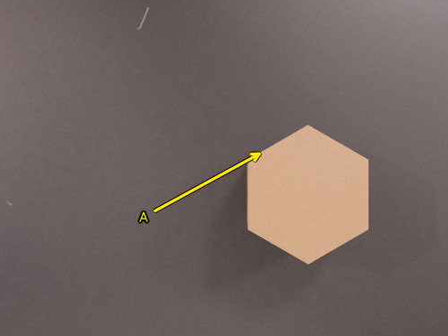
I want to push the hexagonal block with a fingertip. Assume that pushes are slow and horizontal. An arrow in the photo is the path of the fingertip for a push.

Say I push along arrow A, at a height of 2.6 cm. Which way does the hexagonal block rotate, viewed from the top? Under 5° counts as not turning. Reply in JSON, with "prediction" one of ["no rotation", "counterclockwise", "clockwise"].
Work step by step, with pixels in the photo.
The push goes from [154, 210] to [259, 153].
In the photo, it goes mostly right.
The center of mass is at [302, 193].
The push's line passes above the center of mass.
Pushing right, above the center of mass, turns it clockwise.
Answer: {"prediction": "clockwise"}
